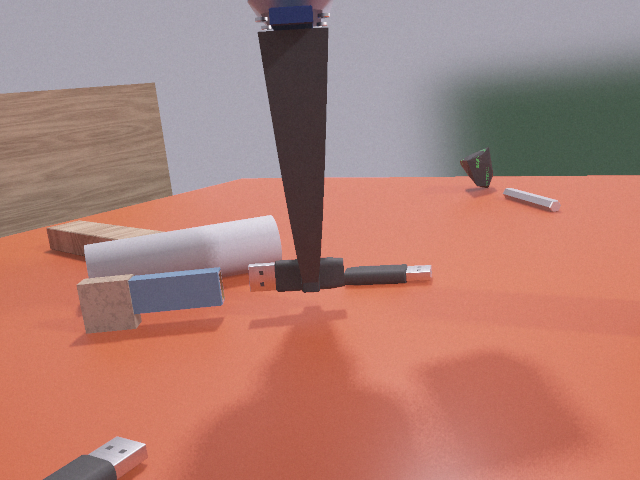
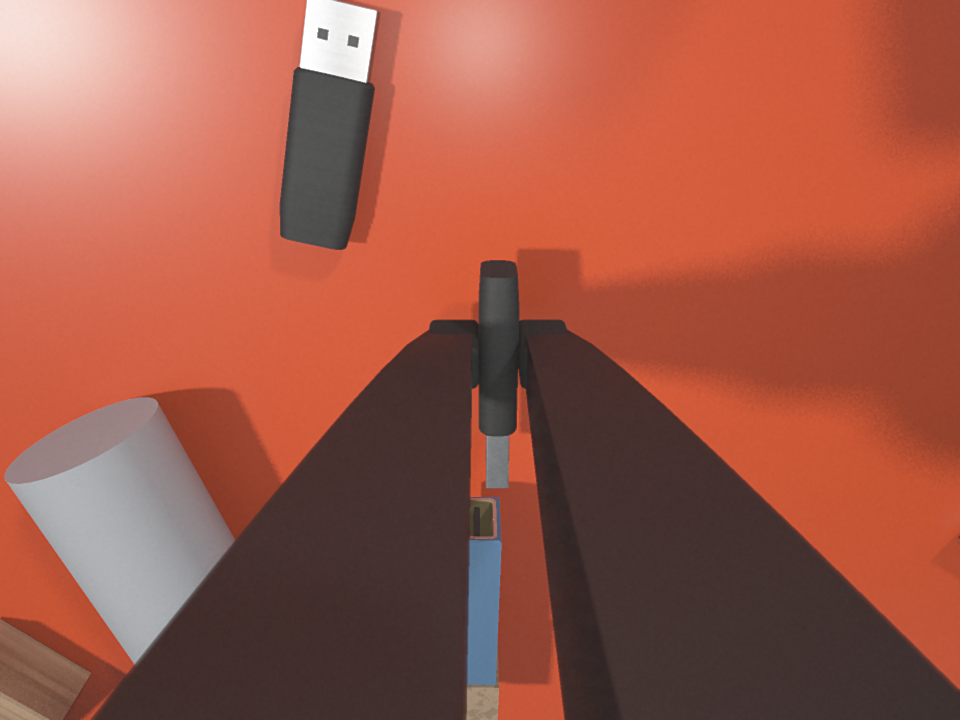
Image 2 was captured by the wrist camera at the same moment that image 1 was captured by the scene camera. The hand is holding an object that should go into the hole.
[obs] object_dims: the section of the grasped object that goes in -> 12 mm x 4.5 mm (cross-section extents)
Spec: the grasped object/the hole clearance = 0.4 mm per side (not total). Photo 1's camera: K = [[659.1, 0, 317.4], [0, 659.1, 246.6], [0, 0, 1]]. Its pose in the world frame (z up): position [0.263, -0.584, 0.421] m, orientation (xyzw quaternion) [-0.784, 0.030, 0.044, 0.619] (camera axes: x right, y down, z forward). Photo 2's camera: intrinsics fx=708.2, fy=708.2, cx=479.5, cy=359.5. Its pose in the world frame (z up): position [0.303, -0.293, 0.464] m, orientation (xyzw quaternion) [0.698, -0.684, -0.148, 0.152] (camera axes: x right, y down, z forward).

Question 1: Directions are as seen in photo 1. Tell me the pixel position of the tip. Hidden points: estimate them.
[249, 278]
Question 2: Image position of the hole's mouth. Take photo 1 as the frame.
[221, 286]
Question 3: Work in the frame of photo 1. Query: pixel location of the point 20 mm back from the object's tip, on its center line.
[293, 275]
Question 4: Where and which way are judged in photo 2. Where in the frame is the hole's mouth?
[481, 517]
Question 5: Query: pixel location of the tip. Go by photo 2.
[496, 473]
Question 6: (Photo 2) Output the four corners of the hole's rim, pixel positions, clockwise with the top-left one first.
[469, 499], [492, 500], [493, 536], [468, 536]
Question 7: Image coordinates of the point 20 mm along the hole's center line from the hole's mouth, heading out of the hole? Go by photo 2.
[483, 437]
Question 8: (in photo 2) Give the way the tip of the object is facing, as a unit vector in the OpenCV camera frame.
[0.00, 0.93, 0.37]
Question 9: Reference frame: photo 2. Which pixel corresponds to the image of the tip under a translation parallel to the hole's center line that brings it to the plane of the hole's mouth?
[494, 527]
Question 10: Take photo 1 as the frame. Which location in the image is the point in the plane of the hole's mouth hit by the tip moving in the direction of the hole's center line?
[219, 281]
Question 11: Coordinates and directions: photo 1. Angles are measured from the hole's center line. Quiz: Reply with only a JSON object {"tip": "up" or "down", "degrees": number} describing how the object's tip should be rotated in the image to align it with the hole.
{"tip": "down", "degrees": 2}
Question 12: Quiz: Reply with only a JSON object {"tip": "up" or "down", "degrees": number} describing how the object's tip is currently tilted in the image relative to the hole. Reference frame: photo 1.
{"tip": "up", "degrees": 2}
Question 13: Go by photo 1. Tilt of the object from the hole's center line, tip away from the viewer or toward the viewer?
Toward
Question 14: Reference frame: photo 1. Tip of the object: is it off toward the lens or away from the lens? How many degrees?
Toward the lens, 2°
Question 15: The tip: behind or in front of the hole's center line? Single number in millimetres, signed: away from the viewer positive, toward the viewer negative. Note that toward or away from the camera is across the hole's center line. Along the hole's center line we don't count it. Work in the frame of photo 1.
-3.6
